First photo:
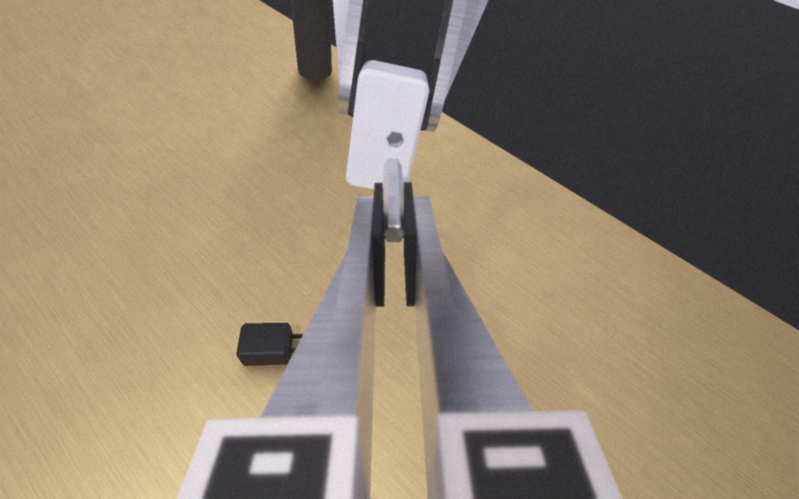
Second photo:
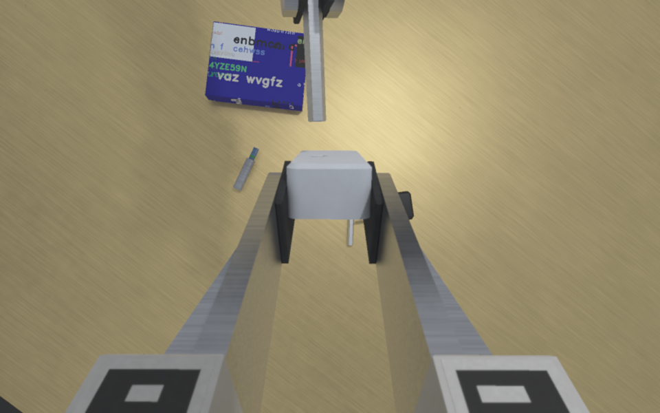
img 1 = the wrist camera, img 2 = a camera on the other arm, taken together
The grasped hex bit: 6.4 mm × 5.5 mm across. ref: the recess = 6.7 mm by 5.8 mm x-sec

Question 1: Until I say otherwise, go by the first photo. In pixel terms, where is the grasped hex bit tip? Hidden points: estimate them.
(392, 165)
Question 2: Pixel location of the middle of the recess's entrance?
(395, 140)
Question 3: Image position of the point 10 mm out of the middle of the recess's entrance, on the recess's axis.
(394, 151)
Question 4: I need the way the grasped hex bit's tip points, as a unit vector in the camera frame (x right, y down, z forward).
[-0.02, -0.60, 0.80]
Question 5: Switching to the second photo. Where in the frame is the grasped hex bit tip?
(317, 121)
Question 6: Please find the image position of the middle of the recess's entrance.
(317, 155)
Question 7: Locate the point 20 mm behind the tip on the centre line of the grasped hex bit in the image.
(314, 59)
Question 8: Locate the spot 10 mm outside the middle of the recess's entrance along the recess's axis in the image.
(317, 125)
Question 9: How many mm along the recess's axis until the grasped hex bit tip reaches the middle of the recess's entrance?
11.3 mm
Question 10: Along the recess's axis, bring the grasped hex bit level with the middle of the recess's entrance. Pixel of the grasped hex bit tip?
(317, 154)
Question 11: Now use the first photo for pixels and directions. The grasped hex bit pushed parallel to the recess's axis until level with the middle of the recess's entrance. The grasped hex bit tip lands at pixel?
(393, 152)
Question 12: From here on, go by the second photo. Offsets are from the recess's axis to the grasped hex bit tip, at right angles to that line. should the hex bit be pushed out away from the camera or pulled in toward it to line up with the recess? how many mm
pulled in toward the camera, 4.6 mm
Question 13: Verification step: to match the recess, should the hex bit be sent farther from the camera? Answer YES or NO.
NO
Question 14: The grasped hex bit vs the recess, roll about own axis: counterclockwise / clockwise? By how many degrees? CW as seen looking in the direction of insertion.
9 degrees counterclockwise
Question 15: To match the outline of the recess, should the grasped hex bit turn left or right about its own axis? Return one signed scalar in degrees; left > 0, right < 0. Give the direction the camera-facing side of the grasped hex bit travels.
+9
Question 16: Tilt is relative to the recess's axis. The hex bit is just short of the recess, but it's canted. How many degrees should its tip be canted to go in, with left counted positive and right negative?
+2°
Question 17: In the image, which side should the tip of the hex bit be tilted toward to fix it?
Left
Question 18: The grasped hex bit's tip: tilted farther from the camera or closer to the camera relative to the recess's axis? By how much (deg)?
0 degrees
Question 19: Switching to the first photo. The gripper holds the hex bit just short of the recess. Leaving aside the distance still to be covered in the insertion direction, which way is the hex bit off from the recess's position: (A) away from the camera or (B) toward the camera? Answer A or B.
A
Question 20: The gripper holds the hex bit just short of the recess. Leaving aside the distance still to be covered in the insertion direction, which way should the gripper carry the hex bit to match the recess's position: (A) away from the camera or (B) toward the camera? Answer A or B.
B
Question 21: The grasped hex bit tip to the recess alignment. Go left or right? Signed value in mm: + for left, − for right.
-0.3
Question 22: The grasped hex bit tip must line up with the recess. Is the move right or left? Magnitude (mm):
0.3 mm right
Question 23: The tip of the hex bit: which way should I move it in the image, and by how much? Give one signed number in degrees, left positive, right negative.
-2°
